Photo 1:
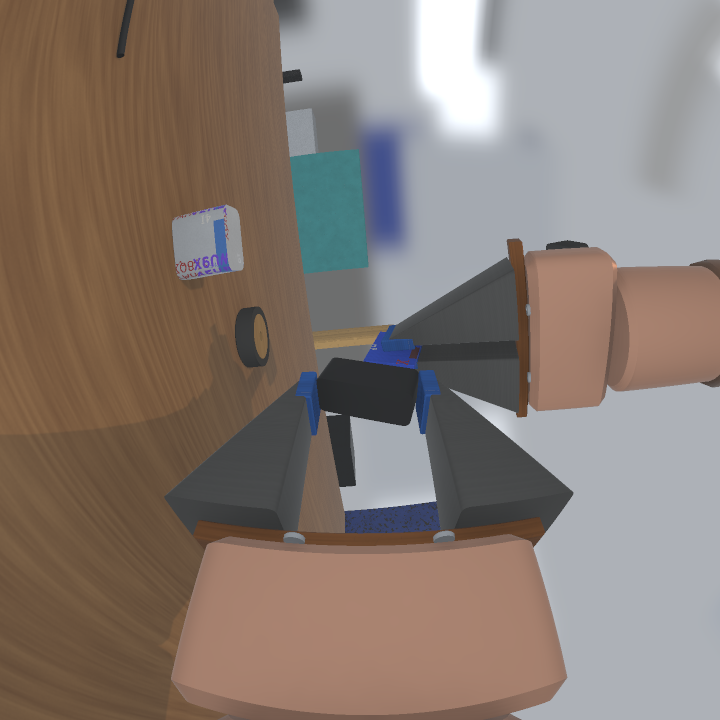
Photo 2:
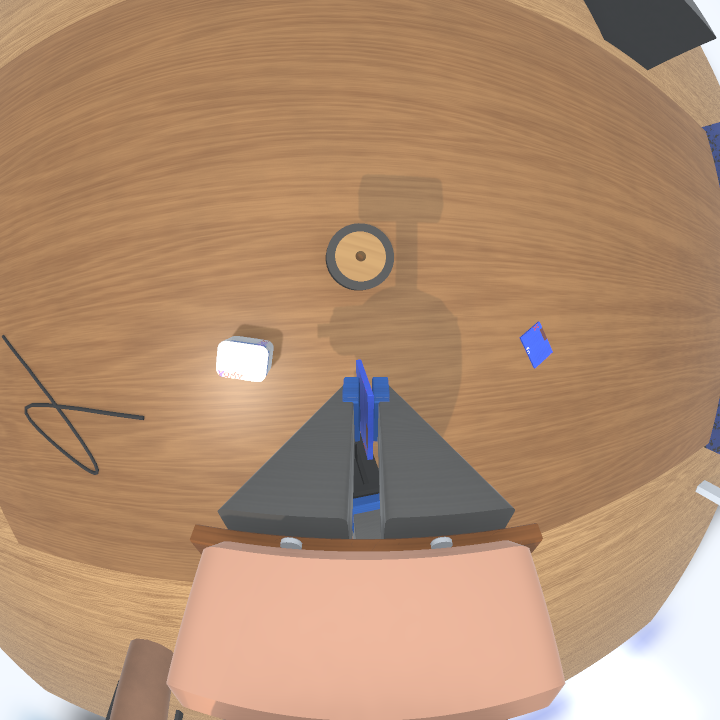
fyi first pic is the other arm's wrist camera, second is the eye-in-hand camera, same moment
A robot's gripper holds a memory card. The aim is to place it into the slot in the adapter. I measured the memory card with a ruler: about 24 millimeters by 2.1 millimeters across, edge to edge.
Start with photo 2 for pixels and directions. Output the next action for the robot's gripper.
Roll the memory card 3° counterclockwise, as seen from its rear end. Shift the memory card 2.5 mm left. Then guide it straight in.
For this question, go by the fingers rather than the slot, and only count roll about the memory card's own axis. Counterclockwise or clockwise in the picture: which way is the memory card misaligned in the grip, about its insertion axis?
counterclockwise
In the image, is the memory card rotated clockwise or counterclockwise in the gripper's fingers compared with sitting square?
counterclockwise
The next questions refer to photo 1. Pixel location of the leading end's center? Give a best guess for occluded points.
(388, 364)
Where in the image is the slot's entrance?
(378, 379)
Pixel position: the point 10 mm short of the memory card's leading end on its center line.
(393, 354)
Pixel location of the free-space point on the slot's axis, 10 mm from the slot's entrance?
(384, 366)
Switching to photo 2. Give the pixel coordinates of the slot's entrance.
(359, 463)
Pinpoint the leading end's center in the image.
(364, 439)
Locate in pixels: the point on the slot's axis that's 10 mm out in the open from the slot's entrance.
(359, 448)
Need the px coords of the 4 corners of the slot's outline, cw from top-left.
(351, 445), (356, 444), (369, 483), (363, 484)
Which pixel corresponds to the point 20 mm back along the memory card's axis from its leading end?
(364, 402)
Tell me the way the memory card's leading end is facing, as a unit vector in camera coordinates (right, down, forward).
[0.01, 0.86, 0.51]
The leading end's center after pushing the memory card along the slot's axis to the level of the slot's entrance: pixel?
(365, 463)
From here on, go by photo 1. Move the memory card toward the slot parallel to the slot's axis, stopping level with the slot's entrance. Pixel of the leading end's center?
(380, 384)
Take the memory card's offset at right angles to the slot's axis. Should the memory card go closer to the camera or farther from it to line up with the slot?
Closer
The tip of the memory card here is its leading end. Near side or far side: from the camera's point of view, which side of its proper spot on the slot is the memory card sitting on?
Far side
